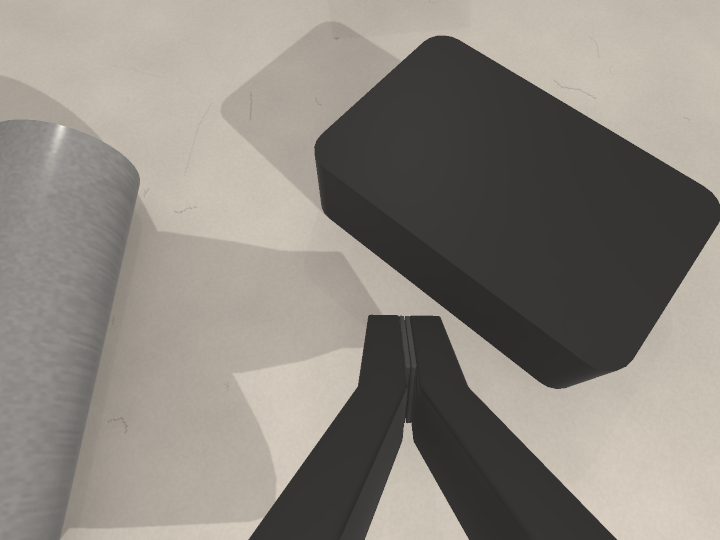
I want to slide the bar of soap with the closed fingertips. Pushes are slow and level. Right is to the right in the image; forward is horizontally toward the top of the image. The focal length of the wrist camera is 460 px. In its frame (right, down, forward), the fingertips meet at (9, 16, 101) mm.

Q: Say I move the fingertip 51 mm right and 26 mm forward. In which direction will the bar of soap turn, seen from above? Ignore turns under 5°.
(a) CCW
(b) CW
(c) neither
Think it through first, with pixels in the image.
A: The push goes from (402, 343) to (607, 239).
In the image, it goes mostly right.
The center of mass is at (497, 203).
The push's line passes below the center of mass.
Pushing right, below the center of mass, turns it counterclockwise.
Answer: a

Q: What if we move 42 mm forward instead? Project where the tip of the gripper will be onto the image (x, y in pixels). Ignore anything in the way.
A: (396, 181)
